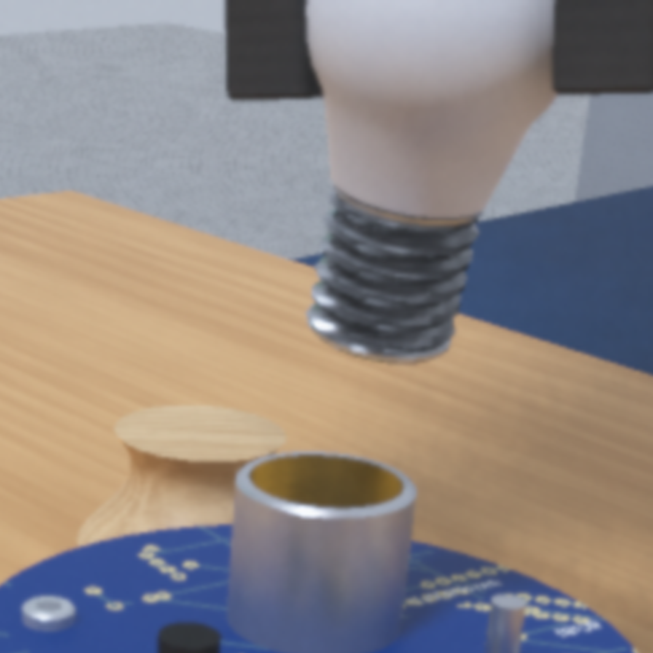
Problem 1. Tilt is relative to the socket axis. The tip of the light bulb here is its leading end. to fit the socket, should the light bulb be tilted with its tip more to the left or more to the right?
right
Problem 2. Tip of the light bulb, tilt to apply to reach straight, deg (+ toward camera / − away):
7°
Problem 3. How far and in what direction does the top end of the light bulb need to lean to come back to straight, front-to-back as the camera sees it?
7° away from the camera
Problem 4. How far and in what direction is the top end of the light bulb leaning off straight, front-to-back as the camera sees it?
7° toward the camera
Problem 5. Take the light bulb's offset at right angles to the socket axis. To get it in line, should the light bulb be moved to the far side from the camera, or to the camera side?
To the far side from the camera, 2.1 mm.
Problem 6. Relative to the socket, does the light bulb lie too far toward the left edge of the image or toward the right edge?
It lies too far toward the right edge.
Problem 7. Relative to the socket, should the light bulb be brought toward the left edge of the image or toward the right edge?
It should be brought toward the left edge.
